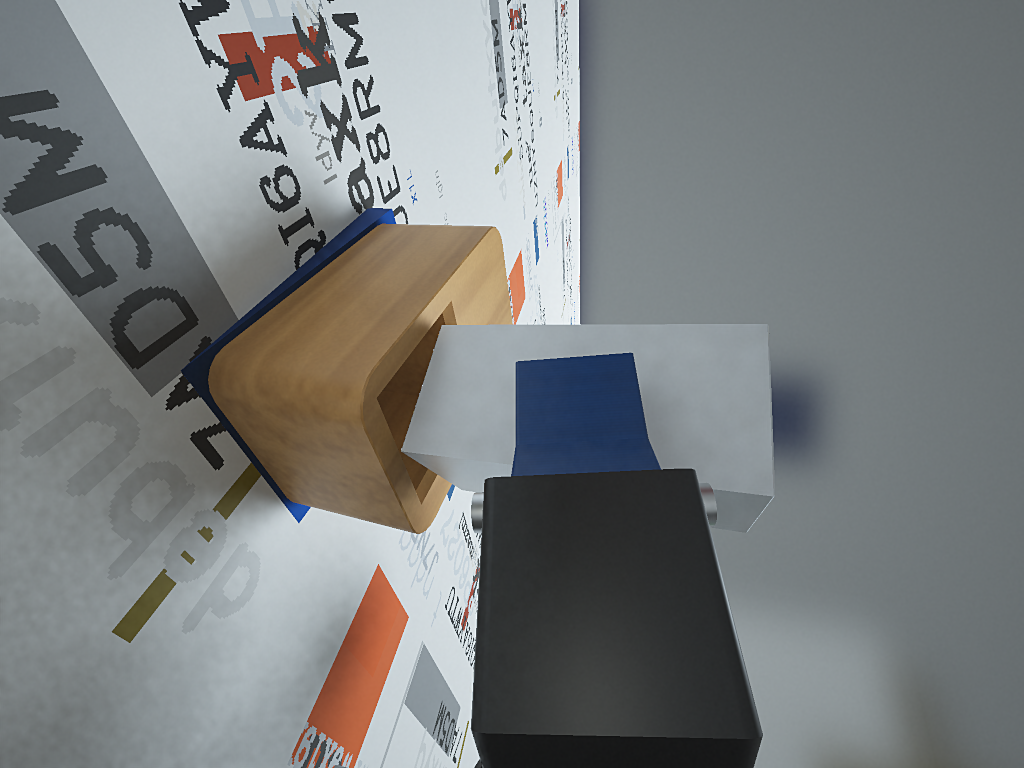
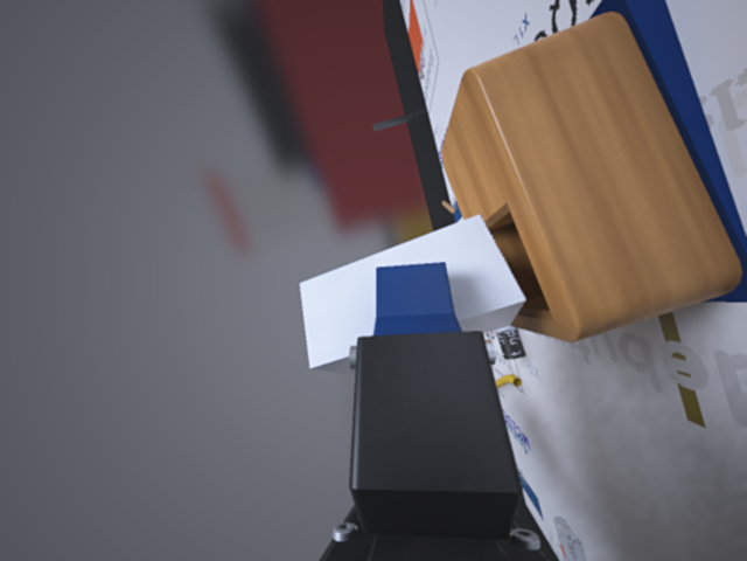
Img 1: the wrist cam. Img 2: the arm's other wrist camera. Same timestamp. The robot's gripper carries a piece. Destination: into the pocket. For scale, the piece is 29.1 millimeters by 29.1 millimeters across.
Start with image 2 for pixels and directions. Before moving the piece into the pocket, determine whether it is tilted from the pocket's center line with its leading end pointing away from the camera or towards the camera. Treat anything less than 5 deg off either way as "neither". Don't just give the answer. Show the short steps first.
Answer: If it were straight, the piece would be seen about 70° from end-on
It's seen about 77° from end-on
Its back end leans 77 - 70 = 7° away from the camera, so its leading end points towards the camera
Answer: Towards

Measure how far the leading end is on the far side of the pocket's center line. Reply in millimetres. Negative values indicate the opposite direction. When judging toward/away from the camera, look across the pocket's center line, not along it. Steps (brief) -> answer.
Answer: Image 2: leading end at (496, 273), pocket at (505, 267)
Image 1: leading end at (451, 412), pocket at (436, 401)
Let g be the gap along the axis, d the offset away from image 2's camera, and s the offset downward in image 2
s ≈ 1.0 mm
In image 2 it looks 3.1 mm out along the axis: 0.93 g + 0.37 d = 3.1
In image 1 it looks 3.8 mm out along the axis: 0.89 g - 0.34 d - 0.29 s = 3.8
Solving: g = 4.0 mm, d = -1.6 mm
Answer: -1.6

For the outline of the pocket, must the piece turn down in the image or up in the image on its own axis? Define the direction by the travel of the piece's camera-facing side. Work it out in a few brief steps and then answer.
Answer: Across its leading end, its midline runs from (478, 238) to (517, 314)
Matched to the pocket, that would run from (480, 232) to (512, 316)
So it's rolled about 22° up in the image
Answer: Down

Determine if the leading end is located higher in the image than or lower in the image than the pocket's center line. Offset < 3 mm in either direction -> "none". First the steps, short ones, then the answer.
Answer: Leading end at (496, 273), pocket at (505, 267)
Gap along the axis ≈ 4.0 mm
Pushed straight in, it lands at (508, 269)
Its miss has a component of 3.2 px down in the image
Scale that way ≈ 3.06 px/mm
Offset = 3.2 / 3.06 = 1.0 mm
Answer: none
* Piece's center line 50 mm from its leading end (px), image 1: (681, 430)
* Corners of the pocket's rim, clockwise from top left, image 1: (449, 312), (471, 404), (423, 492), (385, 398)
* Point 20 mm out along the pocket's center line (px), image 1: (517, 414)
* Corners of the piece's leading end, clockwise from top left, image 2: (480, 214), (526, 299), (510, 325), (476, 257)
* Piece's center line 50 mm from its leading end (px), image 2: (357, 321)
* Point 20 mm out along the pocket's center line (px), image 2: (447, 287)
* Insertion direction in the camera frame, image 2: [0.94, -0.33, -0.07]
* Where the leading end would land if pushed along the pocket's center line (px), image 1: (436, 409)
